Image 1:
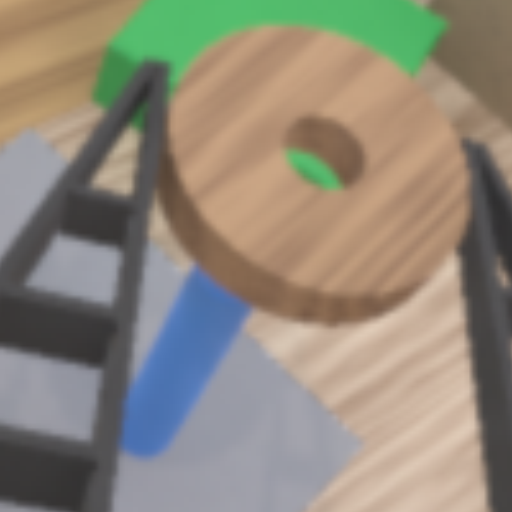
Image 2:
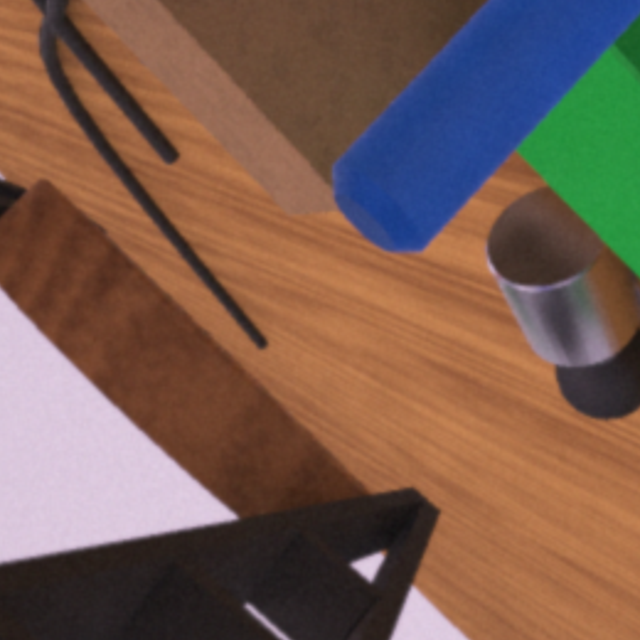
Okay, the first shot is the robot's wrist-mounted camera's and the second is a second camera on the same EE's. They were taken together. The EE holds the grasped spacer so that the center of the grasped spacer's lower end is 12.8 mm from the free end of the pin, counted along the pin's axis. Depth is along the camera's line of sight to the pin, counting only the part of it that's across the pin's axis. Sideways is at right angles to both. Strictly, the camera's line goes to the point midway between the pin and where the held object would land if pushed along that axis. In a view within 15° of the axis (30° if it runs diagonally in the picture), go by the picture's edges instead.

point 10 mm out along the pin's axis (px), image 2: (268, 326)
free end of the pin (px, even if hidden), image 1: (237, 262)
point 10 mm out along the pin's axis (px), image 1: (259, 222)
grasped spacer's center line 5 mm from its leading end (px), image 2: (168, 393)
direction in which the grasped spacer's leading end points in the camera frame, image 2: [0.70, -0.72, 0.04]
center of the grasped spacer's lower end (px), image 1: (301, 187)
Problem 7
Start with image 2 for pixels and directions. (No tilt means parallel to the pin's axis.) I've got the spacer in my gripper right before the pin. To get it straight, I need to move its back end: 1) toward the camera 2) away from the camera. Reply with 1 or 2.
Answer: 1
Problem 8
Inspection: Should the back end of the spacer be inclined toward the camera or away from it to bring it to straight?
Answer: The back end should be inclined 7° toward the camera.
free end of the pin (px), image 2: (364, 223)
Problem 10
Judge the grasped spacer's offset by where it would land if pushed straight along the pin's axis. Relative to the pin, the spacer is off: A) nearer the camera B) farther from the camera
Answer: B
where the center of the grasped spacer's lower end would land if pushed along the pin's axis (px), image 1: (270, 240)
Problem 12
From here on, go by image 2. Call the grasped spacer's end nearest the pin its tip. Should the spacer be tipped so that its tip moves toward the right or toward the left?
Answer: Its tip should move toward the left.
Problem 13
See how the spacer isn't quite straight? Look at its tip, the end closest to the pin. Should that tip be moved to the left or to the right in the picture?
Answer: Left
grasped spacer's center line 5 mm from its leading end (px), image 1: (318, 161)
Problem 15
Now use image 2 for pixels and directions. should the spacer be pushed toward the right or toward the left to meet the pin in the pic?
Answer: toward the right
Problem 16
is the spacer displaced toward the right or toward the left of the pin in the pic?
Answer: toward the left
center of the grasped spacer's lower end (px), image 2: (217, 343)
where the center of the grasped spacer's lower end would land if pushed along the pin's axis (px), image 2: (335, 217)
